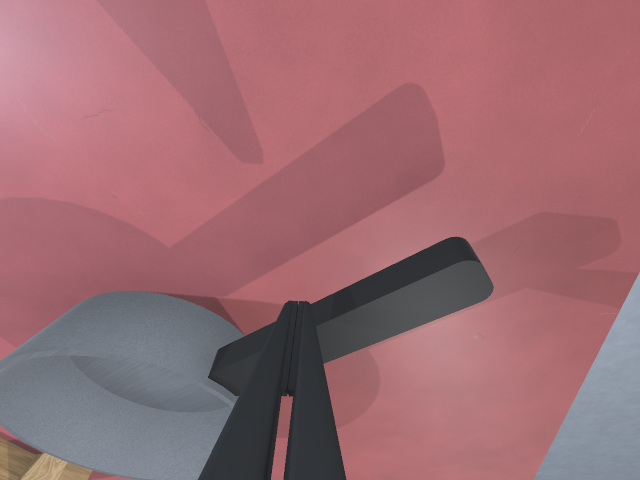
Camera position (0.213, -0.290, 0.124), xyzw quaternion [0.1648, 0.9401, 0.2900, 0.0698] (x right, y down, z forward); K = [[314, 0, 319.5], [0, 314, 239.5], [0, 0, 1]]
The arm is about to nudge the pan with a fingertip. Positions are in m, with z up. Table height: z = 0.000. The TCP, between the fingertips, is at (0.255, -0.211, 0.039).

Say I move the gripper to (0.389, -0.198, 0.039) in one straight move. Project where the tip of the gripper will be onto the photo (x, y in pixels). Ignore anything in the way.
(64, 380)

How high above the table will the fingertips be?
0.039 m

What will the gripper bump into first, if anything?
The pan

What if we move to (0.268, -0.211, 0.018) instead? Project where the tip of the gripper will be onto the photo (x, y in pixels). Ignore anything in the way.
(275, 276)

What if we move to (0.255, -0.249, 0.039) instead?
(253, 225)
